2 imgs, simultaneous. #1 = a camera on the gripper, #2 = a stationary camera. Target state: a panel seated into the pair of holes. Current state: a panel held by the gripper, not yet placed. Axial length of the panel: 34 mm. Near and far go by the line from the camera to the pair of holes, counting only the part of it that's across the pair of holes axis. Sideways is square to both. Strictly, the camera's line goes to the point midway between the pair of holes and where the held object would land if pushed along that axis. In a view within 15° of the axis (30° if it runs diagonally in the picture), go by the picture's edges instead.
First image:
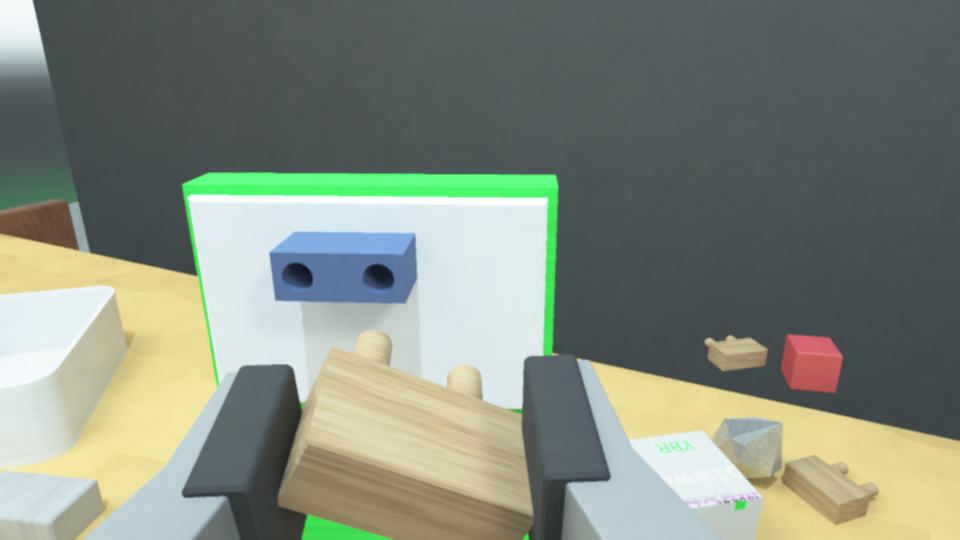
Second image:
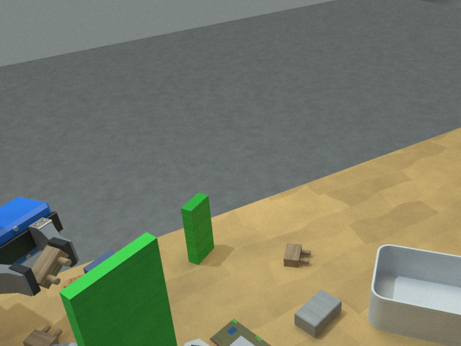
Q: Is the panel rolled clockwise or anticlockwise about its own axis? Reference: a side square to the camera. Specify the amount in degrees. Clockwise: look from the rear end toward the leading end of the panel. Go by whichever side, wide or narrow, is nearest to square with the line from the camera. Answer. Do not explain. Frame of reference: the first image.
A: Clockwise, 21.3°

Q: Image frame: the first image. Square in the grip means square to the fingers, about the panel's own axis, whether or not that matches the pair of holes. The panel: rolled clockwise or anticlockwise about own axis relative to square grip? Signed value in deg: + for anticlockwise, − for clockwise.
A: -27.6

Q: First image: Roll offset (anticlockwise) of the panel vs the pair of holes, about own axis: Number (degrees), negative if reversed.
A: -27.6

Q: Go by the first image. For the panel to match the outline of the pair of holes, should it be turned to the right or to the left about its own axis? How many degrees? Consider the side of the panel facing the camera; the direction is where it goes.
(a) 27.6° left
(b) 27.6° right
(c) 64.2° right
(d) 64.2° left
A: a

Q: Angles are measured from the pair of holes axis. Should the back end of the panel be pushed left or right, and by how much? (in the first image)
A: Left, 10.0°

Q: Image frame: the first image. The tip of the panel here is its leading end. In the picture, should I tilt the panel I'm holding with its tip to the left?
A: No

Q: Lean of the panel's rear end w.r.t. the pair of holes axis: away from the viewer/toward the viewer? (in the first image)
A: Away

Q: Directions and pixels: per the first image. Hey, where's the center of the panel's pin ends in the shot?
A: [420, 359]

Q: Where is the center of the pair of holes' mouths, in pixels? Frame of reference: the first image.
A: [337, 278]

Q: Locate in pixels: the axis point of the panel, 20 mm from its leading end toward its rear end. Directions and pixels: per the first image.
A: [414, 439]

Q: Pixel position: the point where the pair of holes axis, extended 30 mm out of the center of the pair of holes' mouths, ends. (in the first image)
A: [288, 340]

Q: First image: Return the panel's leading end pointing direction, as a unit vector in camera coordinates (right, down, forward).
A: [-0.04, -0.48, 0.87]

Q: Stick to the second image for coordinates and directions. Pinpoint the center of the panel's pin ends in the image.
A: [63, 272]

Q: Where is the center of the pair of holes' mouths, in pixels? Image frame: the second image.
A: [98, 263]

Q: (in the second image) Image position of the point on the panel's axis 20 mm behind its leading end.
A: [49, 267]

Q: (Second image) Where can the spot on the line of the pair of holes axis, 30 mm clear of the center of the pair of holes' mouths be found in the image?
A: [78, 250]

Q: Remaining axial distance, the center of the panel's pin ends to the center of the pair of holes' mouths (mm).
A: 23.8 mm

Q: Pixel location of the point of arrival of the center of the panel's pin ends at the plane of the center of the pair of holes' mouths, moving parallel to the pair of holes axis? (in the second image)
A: [79, 283]

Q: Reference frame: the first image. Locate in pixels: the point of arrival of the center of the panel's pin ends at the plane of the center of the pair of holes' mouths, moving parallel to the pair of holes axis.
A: [437, 307]
